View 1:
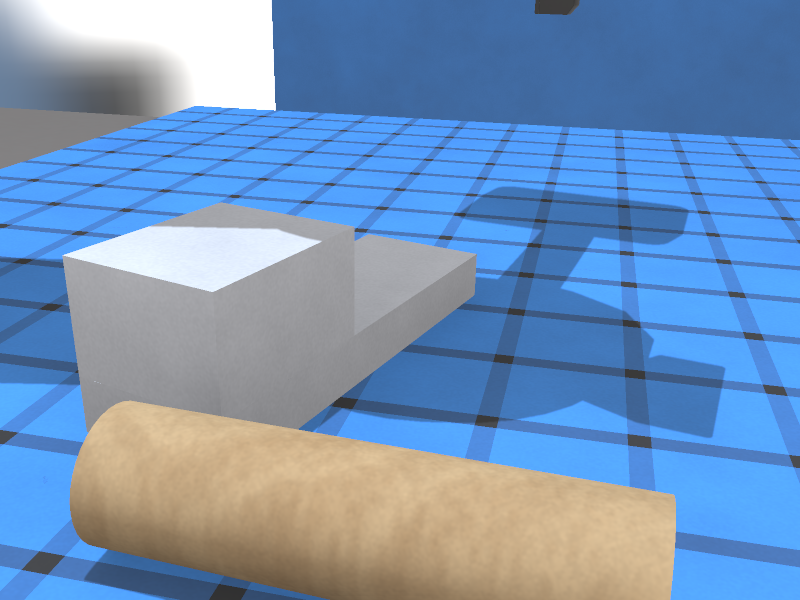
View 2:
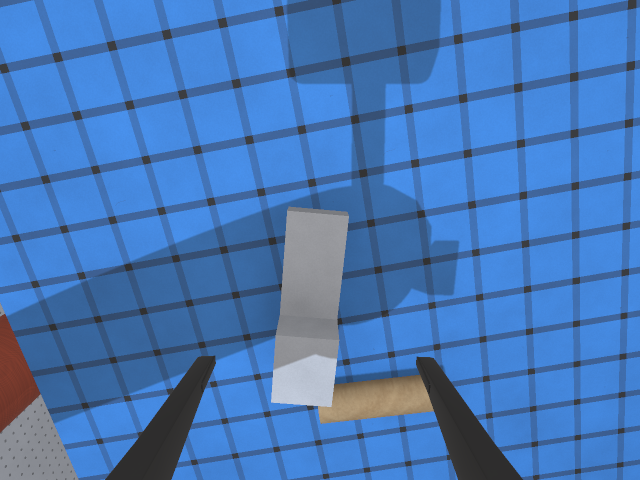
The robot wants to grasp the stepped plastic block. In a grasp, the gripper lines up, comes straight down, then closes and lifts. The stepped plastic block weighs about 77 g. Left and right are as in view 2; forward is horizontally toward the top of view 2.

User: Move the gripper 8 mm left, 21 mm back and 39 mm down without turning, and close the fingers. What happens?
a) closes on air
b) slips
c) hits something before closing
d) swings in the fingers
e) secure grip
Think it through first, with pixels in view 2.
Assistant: Open fingertips: [221, 352] and [381, 353]
Their height above the table: 40 mm
Way in: clear.
Between the pads: nothing. They close 3 mm short of it.
Answer: a

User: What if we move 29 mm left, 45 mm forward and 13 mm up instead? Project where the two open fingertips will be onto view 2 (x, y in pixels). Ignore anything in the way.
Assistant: [119, 274] and [354, 276]

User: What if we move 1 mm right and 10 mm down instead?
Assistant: [223, 347] and [413, 348]

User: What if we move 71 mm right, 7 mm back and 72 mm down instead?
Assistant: [360, 304] and [502, 305]
